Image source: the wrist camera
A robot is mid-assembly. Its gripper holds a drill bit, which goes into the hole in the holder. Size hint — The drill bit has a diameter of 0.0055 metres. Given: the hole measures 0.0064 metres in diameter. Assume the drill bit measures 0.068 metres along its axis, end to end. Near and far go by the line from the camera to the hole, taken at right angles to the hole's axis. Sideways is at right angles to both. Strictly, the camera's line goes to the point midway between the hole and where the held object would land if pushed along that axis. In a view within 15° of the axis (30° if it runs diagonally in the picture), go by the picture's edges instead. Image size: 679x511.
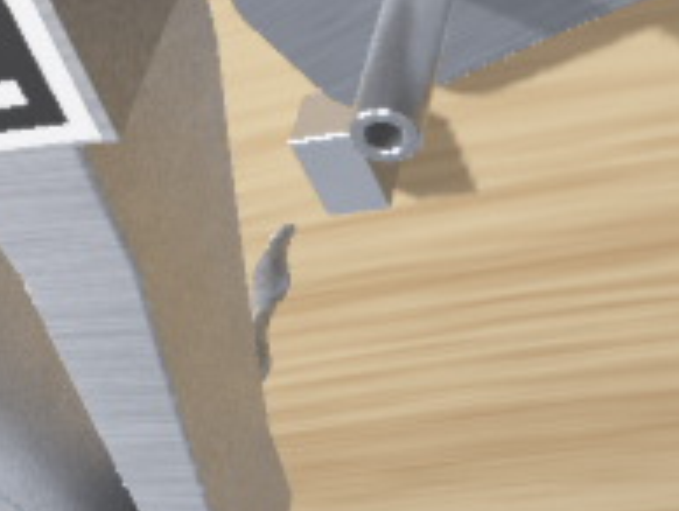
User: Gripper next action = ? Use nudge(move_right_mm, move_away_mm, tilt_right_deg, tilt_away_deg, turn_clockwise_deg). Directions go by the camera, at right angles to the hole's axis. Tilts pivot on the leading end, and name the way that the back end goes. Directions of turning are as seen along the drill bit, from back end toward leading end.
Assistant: nudge(11.1, 3.6, 0, 0, 0)
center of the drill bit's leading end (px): (283, 232)
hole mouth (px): (384, 138)
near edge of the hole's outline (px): (388, 124)
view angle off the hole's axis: 47 degrees
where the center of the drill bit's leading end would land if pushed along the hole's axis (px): (319, 106)
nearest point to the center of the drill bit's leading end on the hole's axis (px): (355, 264)
